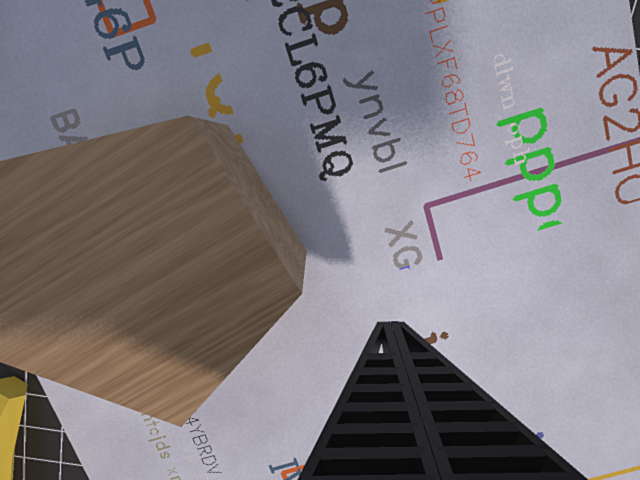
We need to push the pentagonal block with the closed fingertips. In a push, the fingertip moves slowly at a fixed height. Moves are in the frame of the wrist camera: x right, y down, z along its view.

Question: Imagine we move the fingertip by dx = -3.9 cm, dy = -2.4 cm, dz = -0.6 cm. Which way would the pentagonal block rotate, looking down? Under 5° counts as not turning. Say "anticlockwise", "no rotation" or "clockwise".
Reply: anticlockwise
